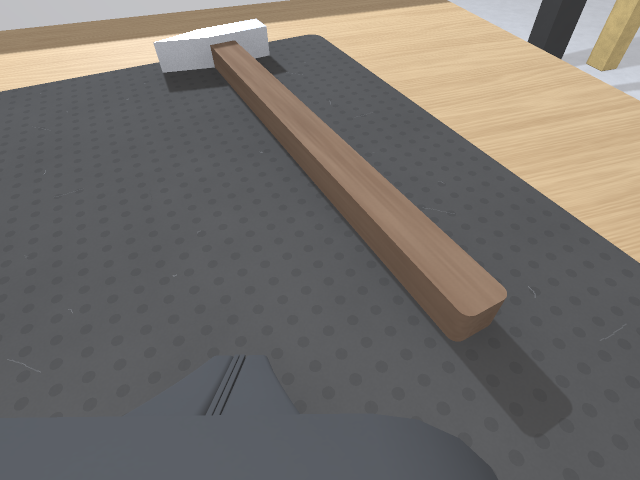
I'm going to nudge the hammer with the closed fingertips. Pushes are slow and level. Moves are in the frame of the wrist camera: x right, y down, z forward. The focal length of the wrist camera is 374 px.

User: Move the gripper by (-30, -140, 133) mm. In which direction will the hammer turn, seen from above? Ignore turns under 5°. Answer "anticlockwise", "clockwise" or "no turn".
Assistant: anticlockwise
